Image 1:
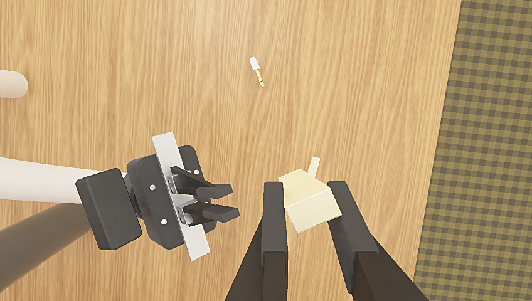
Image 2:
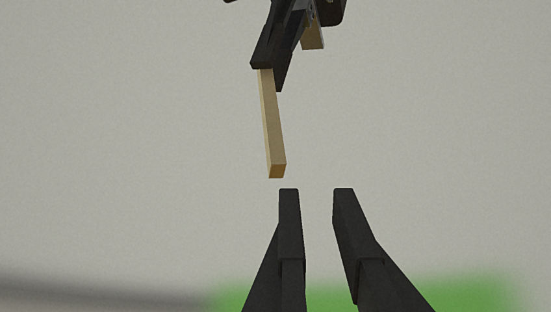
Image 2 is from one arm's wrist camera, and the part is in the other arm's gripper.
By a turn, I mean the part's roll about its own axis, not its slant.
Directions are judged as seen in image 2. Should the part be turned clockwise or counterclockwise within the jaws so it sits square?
Counterclockwise
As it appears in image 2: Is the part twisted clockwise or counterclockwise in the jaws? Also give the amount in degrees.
Clockwise, 23.2°
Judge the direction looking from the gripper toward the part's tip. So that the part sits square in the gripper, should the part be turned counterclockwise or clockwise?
Clockwise
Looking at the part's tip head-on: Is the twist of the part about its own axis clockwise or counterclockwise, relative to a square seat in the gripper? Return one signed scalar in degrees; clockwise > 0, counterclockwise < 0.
23.2
